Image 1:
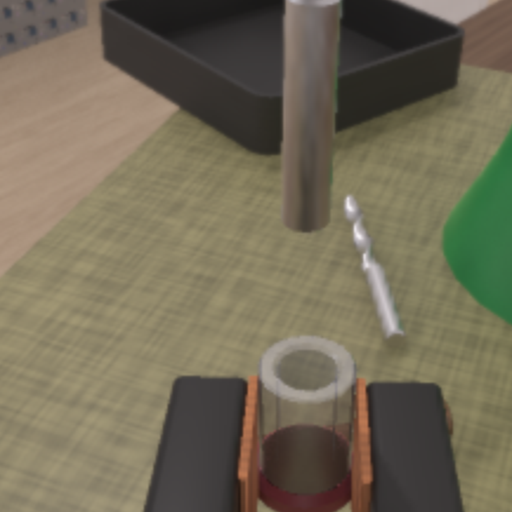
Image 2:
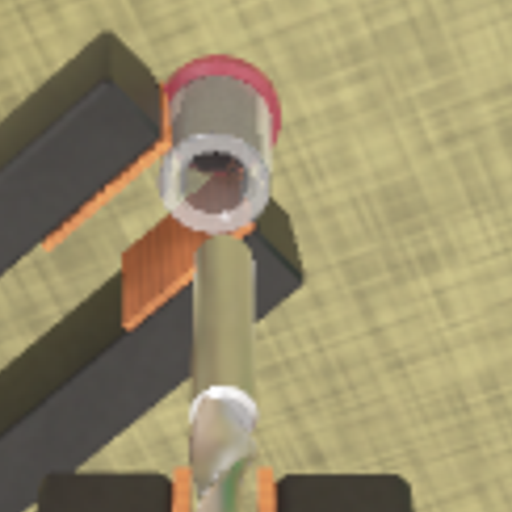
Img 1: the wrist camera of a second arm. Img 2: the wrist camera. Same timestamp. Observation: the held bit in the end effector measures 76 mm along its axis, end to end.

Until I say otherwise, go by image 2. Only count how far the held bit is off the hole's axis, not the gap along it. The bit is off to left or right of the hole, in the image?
Right

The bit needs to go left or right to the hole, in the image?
Left

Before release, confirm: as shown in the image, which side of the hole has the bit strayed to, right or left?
Right

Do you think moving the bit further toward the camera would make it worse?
Yes

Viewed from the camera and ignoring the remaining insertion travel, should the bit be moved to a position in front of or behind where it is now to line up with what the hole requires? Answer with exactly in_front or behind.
behind
